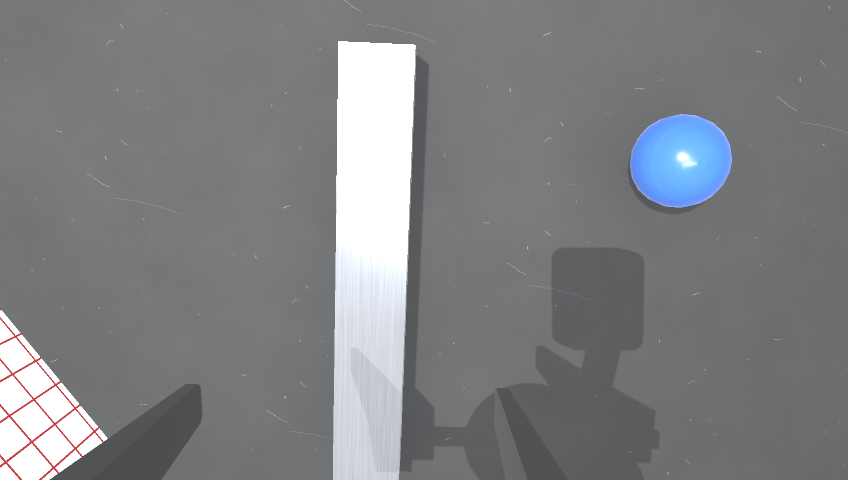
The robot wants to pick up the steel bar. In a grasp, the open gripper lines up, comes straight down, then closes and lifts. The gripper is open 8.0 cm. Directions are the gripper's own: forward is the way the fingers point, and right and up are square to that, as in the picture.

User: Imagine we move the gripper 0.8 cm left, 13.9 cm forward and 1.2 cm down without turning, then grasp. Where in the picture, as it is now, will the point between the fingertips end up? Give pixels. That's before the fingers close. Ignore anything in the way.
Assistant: [371, 295]

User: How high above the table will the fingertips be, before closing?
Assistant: 0.3 cm

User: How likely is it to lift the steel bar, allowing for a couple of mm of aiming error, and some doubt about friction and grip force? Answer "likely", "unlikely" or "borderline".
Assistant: borderline

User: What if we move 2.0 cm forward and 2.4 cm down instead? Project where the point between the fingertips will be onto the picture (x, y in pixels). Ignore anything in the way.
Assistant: [358, 442]
